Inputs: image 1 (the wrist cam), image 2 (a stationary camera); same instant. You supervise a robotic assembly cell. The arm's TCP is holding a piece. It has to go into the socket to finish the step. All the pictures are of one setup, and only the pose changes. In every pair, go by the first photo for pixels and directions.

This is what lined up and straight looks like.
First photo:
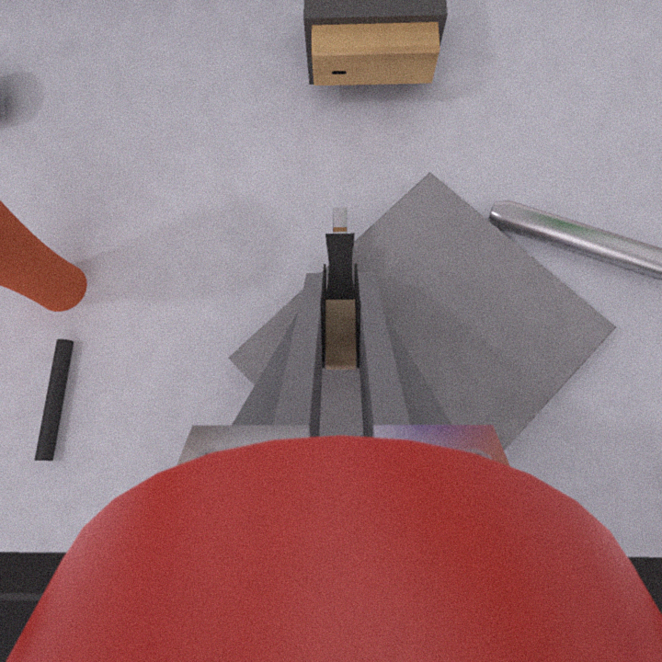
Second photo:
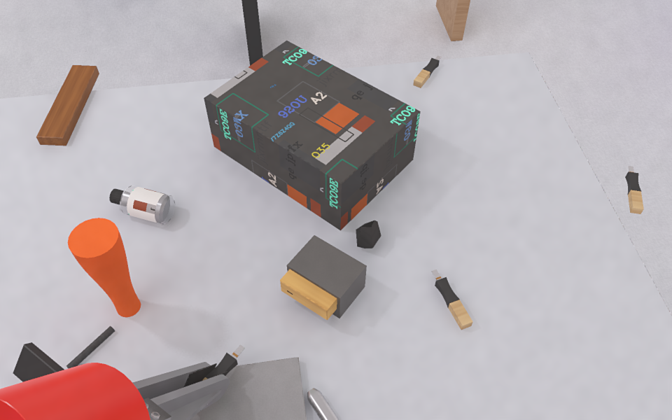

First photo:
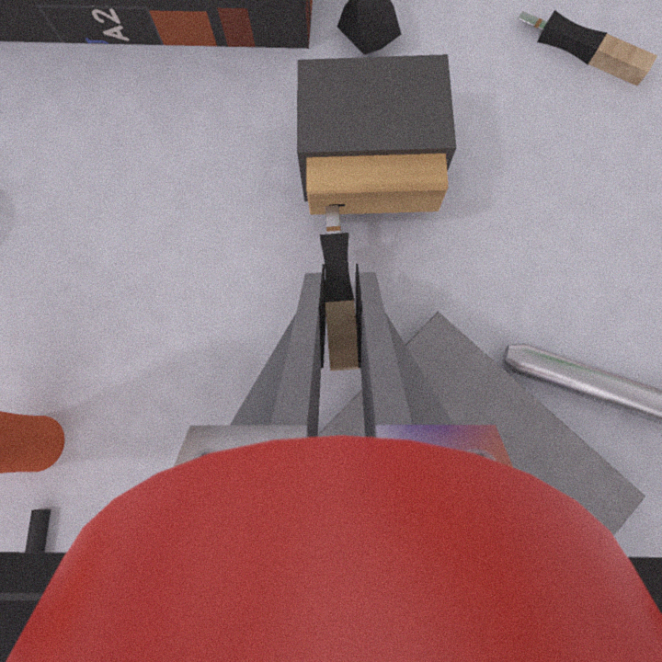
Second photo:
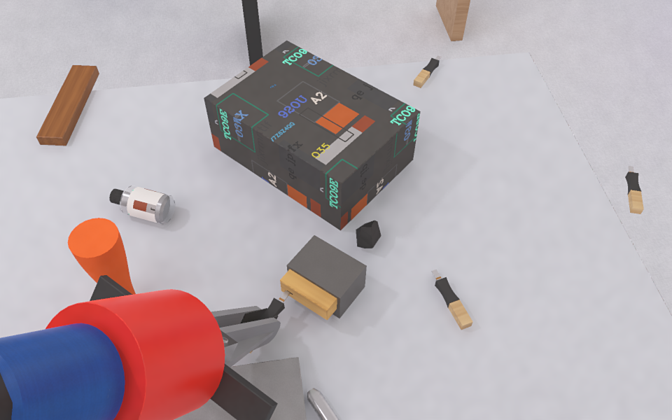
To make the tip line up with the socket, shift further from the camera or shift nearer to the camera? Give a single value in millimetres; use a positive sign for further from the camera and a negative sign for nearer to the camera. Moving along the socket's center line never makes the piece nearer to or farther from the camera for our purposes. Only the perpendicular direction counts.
0.3
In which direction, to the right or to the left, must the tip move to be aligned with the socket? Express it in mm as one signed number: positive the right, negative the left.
1.6
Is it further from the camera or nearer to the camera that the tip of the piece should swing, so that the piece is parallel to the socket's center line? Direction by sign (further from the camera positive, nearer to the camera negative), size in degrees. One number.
3
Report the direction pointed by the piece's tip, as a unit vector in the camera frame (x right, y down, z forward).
[-0.07, -0.98, 0.20]
